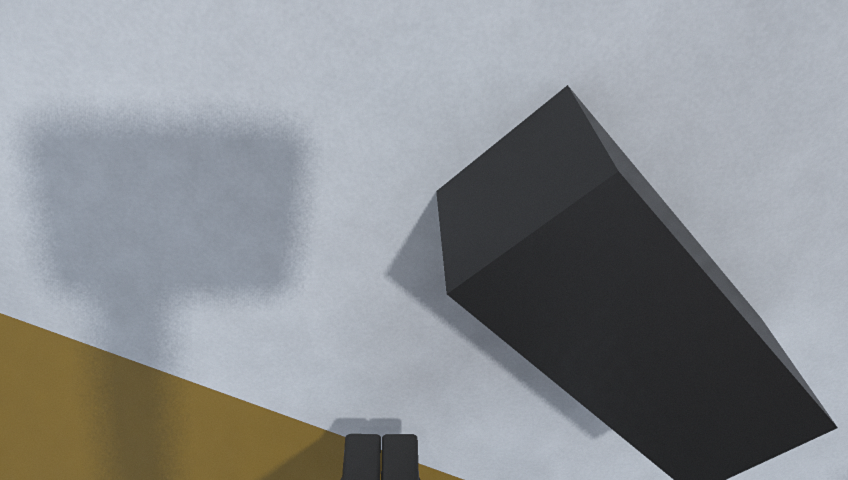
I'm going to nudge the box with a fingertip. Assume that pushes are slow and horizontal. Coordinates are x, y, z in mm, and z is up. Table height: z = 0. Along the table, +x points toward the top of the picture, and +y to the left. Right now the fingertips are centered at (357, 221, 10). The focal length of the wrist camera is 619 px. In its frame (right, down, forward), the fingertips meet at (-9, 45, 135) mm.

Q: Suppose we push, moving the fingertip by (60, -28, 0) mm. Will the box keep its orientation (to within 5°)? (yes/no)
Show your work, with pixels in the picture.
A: The push goes from (381, 445) to (537, 211).
In the picture, it goes mostly up.
The center of mass is at (635, 308). Projected to the push's height, it's at (628, 292).
The push's line passes left of the center of mass.
Pushing up, left of the center of mass, turns it clockwise.
Answer: no

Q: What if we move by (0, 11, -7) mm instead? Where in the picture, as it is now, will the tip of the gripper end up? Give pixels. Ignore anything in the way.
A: (333, 421)
